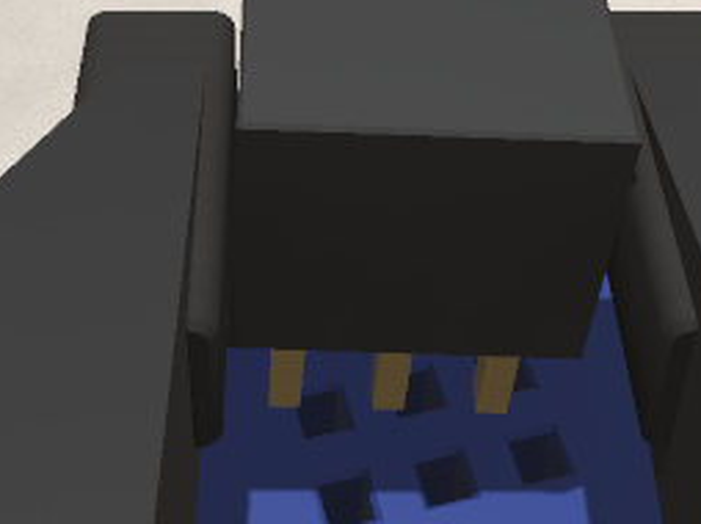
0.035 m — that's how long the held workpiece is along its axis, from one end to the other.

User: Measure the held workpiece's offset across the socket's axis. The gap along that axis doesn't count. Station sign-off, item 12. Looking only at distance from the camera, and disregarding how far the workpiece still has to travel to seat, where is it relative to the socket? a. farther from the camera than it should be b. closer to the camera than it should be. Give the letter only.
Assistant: a
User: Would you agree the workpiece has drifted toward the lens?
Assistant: No
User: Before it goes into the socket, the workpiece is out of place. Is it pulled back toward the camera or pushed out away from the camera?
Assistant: Pushed out
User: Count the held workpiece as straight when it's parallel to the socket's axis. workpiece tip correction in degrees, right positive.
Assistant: 2.3
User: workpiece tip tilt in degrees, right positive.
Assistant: -2.3
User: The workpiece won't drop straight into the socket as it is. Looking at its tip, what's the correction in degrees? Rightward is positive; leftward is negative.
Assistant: +2.3°
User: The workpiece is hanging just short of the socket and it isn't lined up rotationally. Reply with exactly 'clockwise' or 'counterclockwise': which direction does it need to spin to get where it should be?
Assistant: counterclockwise
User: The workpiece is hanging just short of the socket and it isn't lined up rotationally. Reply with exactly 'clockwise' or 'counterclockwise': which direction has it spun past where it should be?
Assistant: clockwise
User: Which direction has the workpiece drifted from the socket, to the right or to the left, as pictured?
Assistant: It has drifted to the left.
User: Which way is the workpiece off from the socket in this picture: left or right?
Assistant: left
